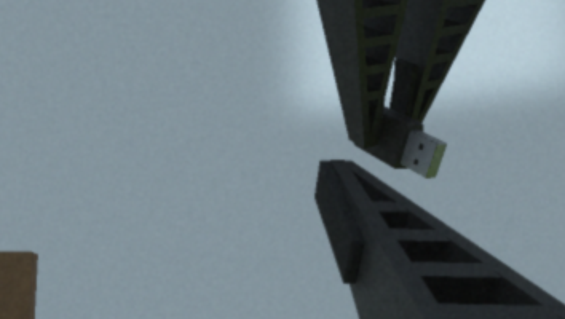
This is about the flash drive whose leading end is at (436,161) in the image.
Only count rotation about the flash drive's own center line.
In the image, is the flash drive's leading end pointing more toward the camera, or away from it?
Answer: Toward
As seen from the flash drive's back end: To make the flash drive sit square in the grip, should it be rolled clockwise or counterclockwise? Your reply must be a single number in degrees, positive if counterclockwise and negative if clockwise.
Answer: -10
